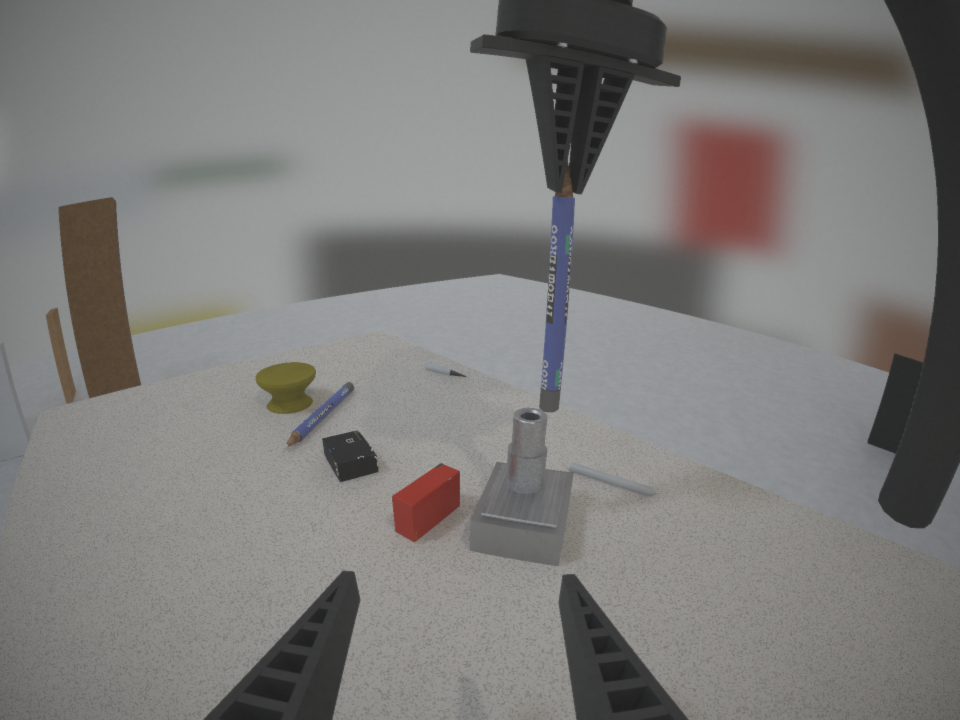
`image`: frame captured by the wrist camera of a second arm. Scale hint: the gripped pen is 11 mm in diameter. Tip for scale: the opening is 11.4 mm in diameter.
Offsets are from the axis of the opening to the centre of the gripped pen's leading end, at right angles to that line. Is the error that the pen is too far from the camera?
No
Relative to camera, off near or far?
Near
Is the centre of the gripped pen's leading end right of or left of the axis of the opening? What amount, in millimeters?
right, 10.0 mm
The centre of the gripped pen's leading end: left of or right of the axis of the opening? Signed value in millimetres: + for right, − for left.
+10.0
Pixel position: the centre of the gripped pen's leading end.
(548, 408)
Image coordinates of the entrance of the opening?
(530, 414)
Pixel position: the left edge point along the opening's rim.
(520, 414)
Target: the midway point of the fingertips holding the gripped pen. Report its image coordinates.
(564, 191)
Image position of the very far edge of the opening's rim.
(531, 410)
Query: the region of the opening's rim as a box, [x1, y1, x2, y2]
[520, 410, 540, 419]
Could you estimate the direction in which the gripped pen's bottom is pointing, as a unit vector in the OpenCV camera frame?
[-0.03, 0.94, 0.34]
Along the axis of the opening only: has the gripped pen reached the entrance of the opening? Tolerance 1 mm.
no
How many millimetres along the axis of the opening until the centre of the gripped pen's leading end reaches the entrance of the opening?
9.6 mm
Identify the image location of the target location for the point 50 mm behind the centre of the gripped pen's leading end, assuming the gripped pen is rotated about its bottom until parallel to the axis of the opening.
(556, 320)
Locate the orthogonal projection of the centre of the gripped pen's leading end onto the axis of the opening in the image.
(531, 399)
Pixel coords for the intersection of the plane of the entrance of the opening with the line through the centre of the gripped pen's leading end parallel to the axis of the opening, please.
(547, 424)
